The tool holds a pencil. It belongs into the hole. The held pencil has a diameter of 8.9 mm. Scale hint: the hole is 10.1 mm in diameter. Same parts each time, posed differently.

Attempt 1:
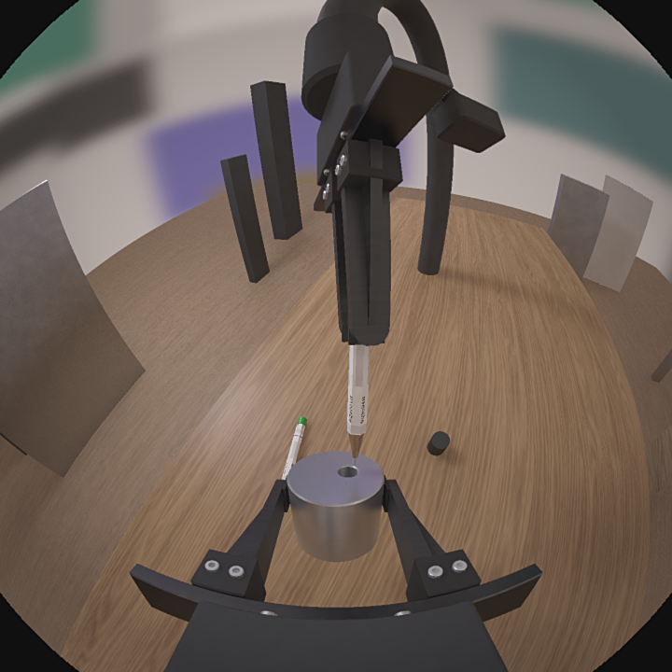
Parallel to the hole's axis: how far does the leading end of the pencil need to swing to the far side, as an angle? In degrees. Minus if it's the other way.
0.0

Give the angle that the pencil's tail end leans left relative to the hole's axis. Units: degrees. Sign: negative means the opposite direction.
-2.2

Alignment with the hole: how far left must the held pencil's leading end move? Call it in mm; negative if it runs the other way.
3.3

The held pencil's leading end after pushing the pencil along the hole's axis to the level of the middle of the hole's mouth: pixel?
(354, 473)

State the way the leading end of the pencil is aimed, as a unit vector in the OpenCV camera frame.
[-0.02, 0.99, 0.10]

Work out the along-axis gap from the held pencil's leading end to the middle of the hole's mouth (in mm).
5.3

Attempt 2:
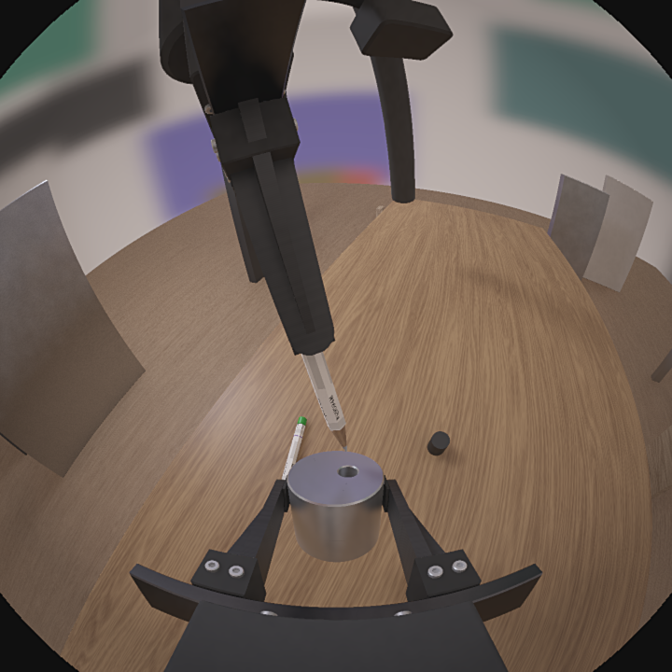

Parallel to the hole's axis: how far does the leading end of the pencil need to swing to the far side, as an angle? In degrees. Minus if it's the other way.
-17.4

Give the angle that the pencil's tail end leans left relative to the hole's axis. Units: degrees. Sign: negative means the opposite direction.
13.0

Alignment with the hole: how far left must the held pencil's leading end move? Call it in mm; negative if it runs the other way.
-0.7

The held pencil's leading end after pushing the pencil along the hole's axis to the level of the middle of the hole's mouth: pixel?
(346, 468)

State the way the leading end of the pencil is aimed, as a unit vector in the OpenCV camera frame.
[0.25, 0.89, 0.38]

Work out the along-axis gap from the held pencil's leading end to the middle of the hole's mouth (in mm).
11.0

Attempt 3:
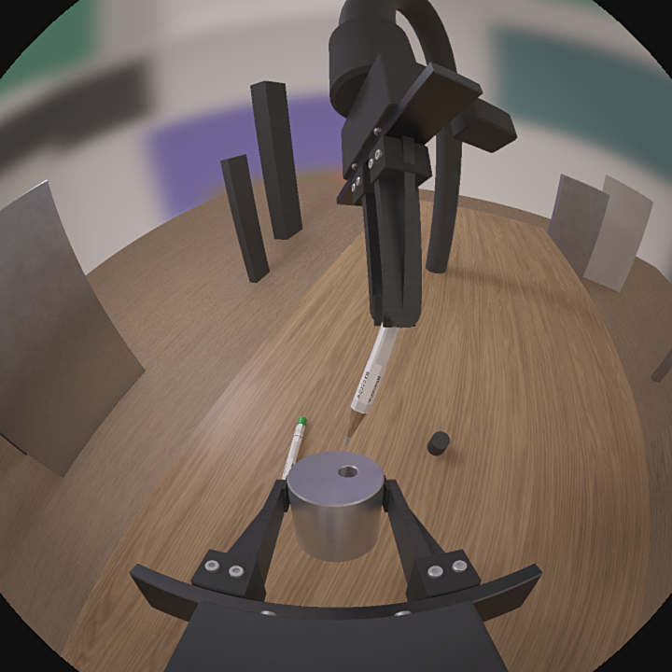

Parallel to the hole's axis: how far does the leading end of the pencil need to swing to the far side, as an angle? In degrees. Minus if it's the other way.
3.9

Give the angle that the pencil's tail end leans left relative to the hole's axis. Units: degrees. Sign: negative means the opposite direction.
-21.0

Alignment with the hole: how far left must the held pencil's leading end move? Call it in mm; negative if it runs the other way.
-1.4

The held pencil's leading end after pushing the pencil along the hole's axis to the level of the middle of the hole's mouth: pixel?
(345, 471)

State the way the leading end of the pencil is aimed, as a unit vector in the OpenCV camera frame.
[-0.34, 0.94, 0.04]

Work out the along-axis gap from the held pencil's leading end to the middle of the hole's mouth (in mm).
16.4

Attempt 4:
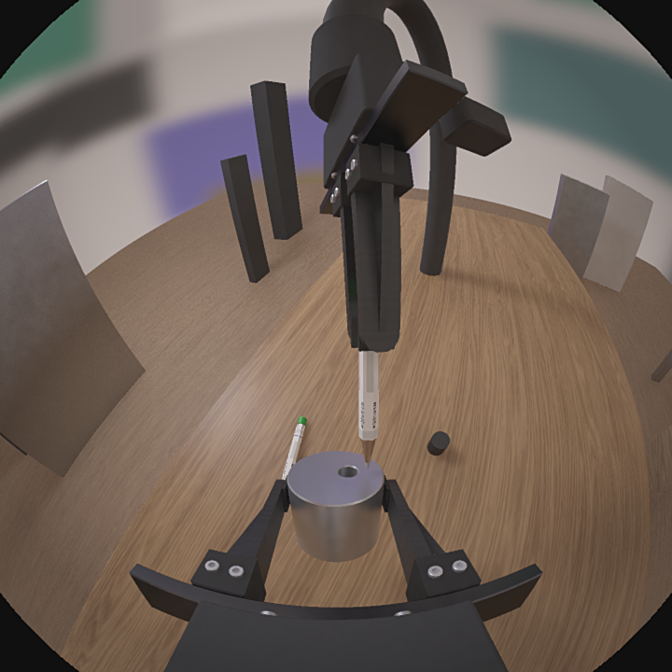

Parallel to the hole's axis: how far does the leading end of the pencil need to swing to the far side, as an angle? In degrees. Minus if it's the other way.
0.0

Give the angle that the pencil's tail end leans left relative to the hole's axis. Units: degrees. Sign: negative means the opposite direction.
0.0

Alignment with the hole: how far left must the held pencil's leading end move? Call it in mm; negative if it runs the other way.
9.7

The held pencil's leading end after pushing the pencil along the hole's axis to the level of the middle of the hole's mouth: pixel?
(367, 473)

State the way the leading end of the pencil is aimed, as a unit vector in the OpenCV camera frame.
[0.02, 0.99, 0.10]

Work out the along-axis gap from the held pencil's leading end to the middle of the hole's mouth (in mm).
2.7

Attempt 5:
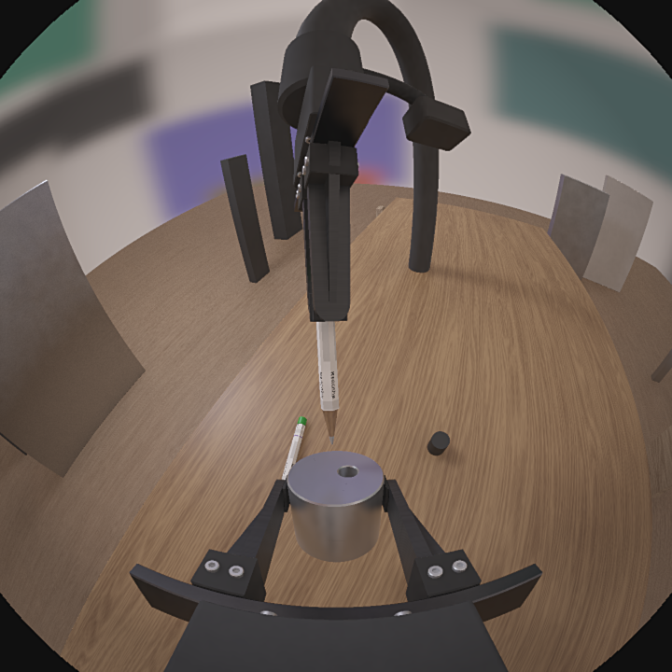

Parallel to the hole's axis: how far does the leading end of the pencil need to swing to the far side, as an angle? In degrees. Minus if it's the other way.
5.0

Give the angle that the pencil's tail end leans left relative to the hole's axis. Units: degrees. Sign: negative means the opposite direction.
1.7

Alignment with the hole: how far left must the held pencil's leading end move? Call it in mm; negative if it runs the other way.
-7.7

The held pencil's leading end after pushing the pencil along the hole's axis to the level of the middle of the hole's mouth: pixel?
(332, 467)

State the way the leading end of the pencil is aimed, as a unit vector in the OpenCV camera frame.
[0.05, 1.00, 0.02]

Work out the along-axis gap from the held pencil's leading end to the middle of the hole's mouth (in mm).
14.3

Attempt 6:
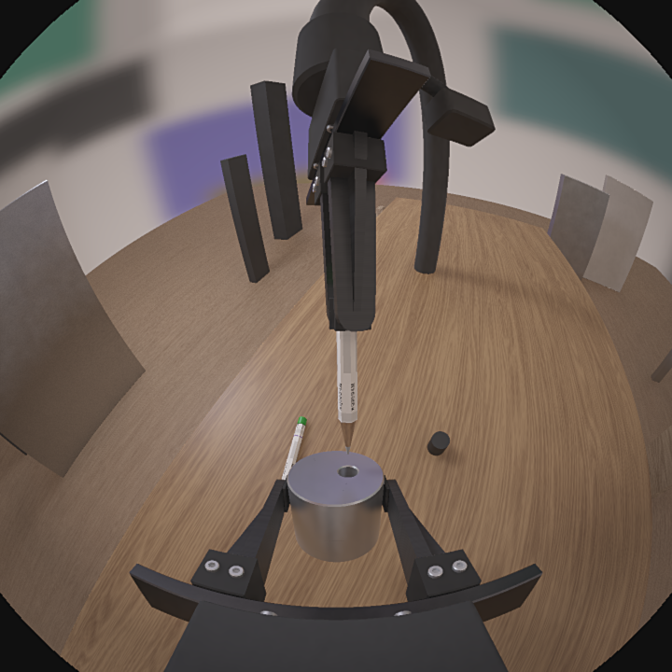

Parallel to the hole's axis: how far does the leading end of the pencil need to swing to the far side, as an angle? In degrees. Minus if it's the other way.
0.0

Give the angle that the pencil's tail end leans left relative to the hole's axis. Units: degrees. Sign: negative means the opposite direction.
0.0

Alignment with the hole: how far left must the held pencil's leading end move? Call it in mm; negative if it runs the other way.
0.0

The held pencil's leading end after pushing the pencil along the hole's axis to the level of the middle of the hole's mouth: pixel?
(348, 471)

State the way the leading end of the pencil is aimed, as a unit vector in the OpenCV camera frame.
[0.02, 0.99, 0.10]

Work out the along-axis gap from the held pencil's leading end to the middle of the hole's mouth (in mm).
10.8

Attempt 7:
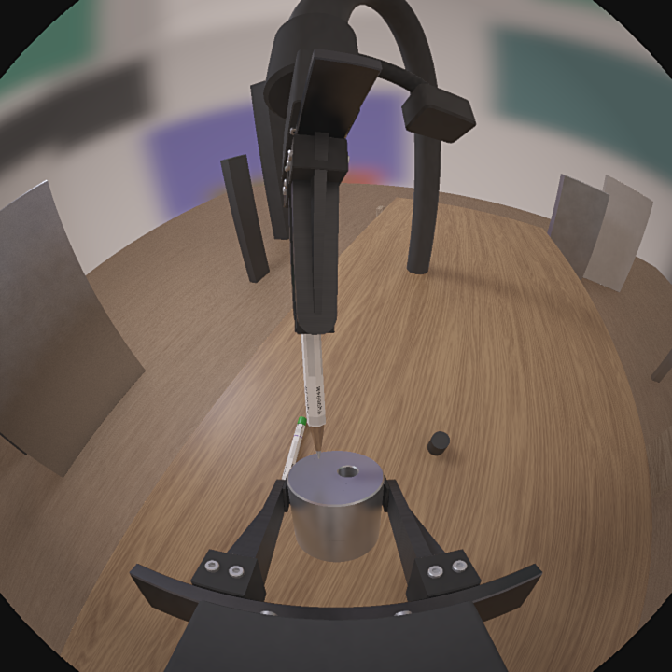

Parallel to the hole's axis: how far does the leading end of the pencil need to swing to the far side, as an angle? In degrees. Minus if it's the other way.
1.4

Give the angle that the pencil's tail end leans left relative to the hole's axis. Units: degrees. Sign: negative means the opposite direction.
1.3

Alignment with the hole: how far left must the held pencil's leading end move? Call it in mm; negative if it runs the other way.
-14.0

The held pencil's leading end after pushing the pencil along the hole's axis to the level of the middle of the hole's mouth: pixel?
(320, 474)

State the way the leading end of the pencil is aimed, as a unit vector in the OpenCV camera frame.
[0.04, 1.00, 0.08]

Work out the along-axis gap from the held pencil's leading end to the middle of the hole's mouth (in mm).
9.9

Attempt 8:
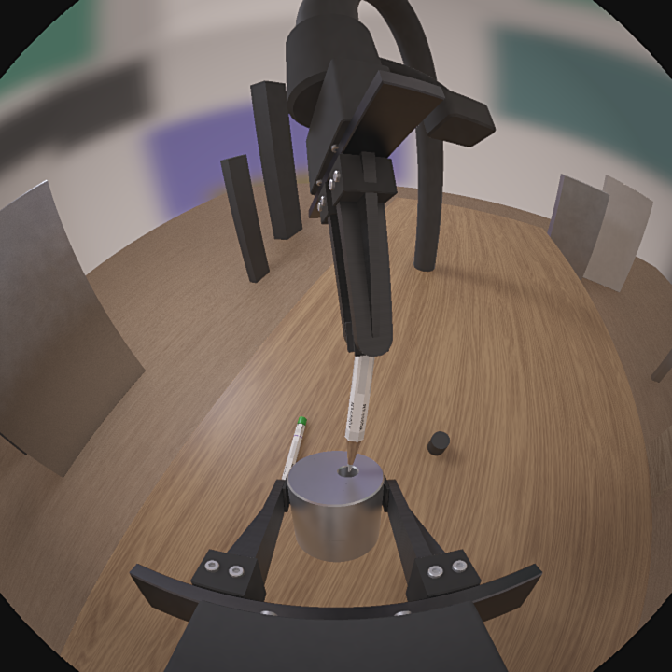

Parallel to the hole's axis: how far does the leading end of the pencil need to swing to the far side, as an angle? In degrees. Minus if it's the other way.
4.0

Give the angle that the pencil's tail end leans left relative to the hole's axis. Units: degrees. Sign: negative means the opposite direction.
-7.3

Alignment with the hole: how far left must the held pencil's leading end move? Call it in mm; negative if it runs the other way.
0.6

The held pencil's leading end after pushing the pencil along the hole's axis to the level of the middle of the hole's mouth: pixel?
(349, 473)

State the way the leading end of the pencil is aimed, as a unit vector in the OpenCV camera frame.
[-0.11, 0.99, 0.04]

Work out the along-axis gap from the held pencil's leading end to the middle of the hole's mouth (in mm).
1.2
